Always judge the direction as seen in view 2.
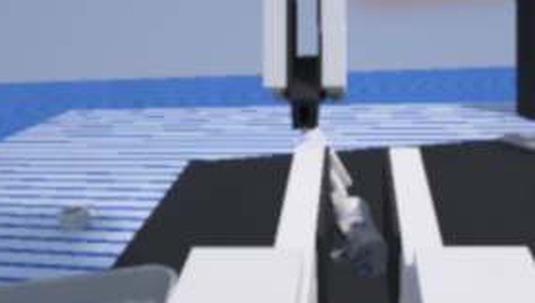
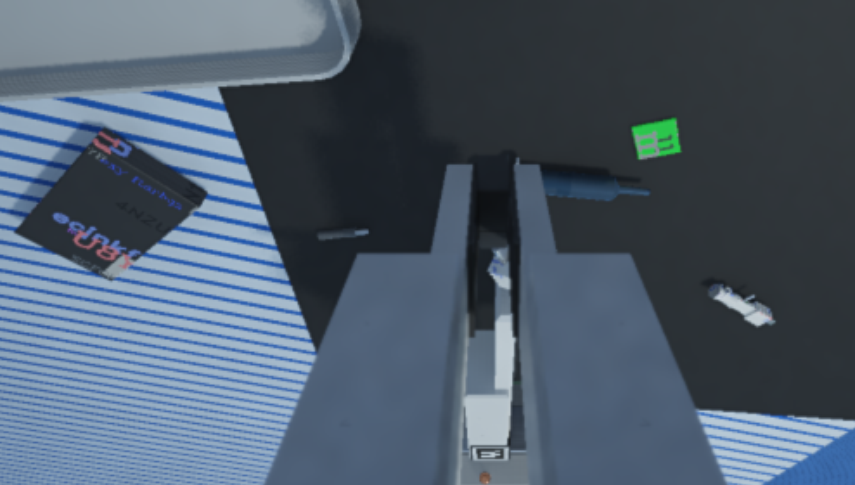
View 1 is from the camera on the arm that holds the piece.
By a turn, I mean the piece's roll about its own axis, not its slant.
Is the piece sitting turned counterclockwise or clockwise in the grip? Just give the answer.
clockwise
